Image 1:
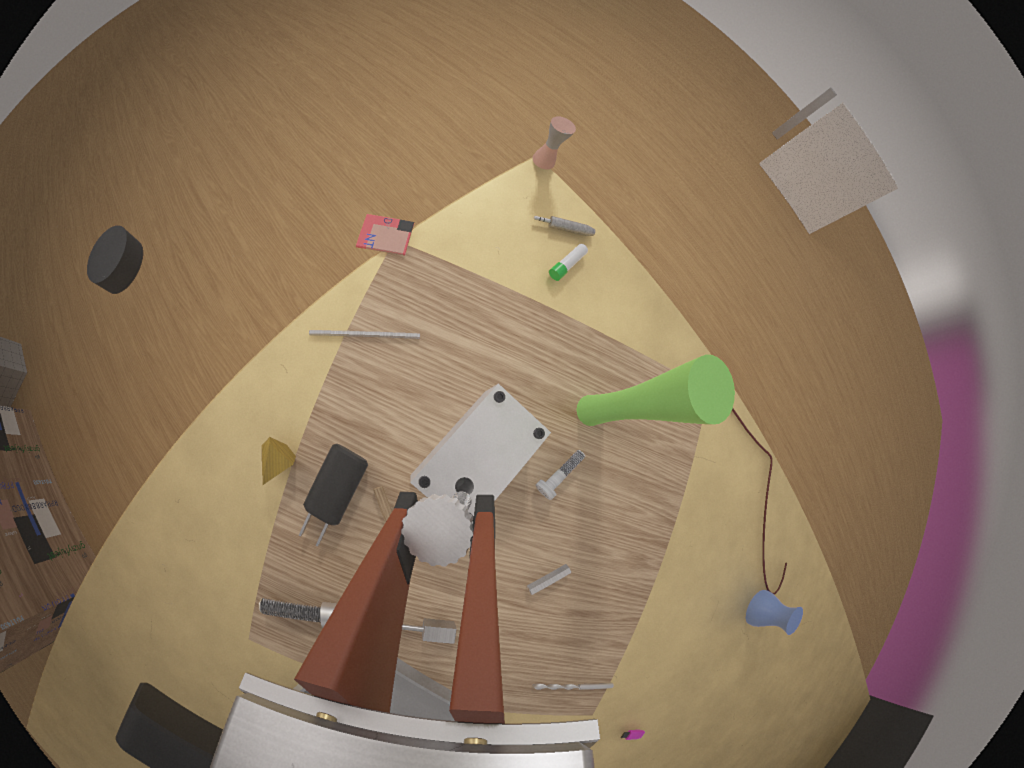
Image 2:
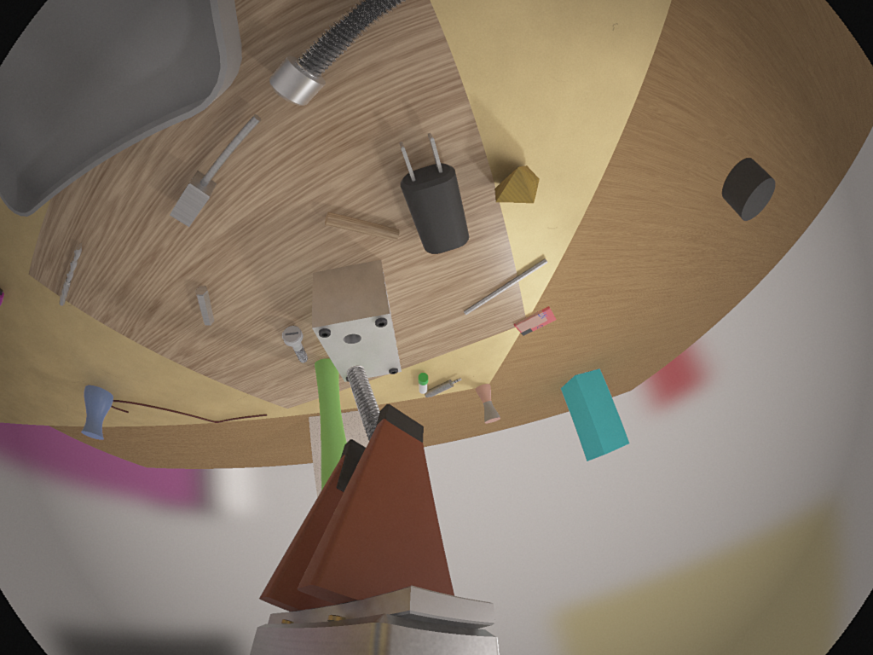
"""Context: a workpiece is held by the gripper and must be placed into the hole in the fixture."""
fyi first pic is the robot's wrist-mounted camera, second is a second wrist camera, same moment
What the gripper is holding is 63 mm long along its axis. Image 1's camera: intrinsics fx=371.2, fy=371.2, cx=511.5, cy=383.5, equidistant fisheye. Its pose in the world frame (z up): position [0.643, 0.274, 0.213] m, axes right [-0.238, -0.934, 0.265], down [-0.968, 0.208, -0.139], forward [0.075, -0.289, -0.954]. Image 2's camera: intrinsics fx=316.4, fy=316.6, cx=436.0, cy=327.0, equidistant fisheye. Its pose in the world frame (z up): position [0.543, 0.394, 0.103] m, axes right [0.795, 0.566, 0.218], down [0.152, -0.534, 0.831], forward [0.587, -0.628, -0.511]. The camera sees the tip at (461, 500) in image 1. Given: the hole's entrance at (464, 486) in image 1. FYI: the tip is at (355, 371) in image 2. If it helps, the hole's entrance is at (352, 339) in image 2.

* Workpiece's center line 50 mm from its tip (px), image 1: (443, 524)
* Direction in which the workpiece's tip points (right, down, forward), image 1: [0.00, 0.14, 0.99]
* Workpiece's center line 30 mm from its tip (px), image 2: (372, 419)
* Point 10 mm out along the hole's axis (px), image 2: (353, 354)
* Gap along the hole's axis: 2.33 cm
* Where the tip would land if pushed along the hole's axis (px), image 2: (351, 333)
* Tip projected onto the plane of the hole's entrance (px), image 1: (456, 493)
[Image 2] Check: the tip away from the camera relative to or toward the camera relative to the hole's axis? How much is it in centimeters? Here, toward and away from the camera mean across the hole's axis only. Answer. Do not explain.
Toward, 0.62 cm
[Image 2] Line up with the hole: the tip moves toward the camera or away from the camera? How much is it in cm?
Away, 0.62 cm
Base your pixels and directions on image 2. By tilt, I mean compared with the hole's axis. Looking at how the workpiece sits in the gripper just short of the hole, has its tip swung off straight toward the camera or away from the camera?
Its tip has swung 12° away from the camera.
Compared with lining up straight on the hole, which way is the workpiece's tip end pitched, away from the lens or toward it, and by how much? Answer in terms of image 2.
Away from the lens, 12°
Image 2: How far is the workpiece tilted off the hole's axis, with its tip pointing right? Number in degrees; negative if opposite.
-9
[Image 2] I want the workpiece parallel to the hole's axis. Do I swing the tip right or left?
Right
